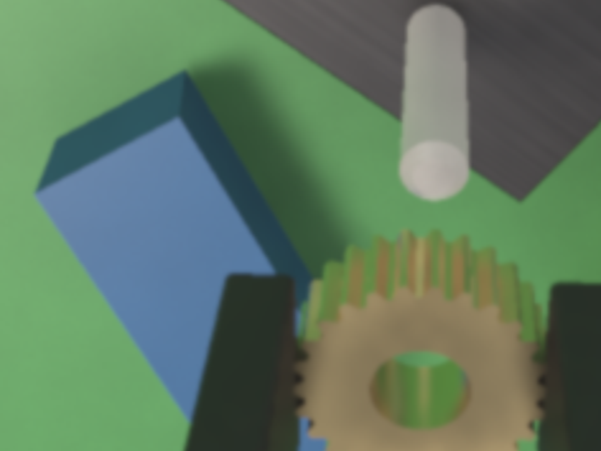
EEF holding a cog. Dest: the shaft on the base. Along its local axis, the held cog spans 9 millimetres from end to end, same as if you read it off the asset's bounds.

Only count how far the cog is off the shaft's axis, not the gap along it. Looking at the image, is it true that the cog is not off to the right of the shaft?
Yes
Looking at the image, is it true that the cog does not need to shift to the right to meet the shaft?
No
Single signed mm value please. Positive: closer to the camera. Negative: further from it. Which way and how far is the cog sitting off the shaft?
9
